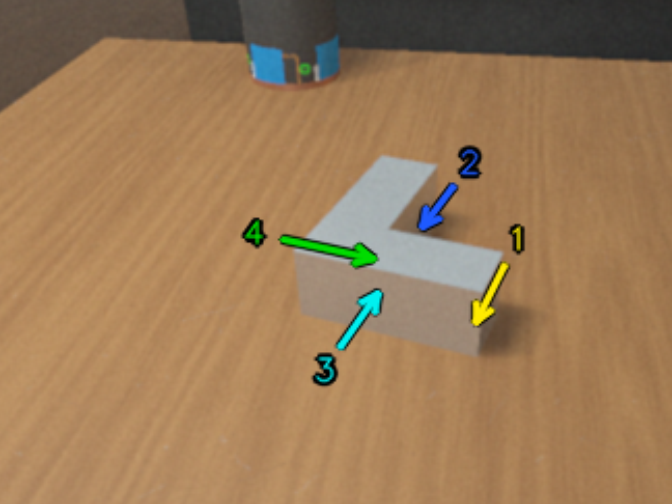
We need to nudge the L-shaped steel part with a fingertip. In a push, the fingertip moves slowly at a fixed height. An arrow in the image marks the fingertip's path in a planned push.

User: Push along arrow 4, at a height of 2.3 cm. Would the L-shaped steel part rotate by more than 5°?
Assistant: Yes
